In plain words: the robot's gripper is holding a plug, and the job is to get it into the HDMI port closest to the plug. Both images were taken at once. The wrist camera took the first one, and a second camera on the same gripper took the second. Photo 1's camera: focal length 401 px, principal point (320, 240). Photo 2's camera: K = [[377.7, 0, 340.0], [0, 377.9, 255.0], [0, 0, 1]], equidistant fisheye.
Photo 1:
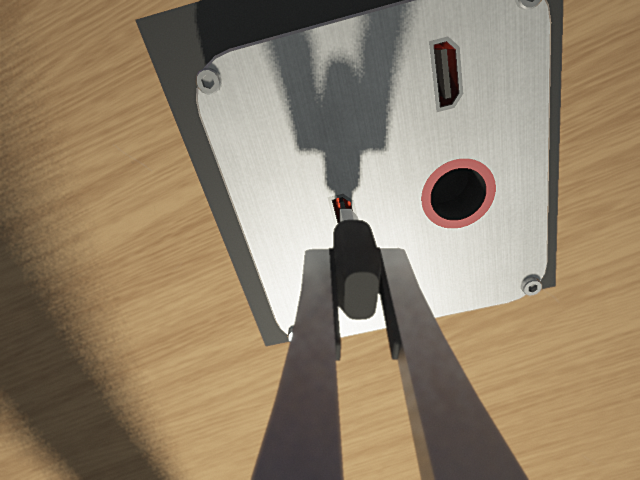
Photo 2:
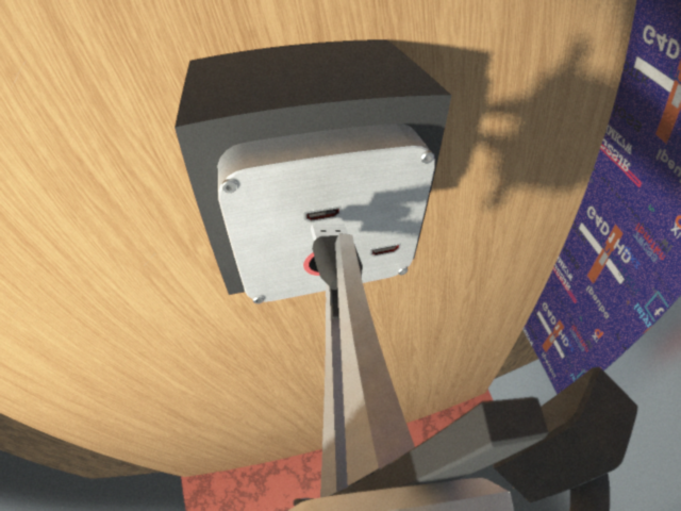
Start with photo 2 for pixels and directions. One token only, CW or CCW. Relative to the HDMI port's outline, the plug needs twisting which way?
CCW
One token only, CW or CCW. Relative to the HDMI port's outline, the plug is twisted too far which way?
CW
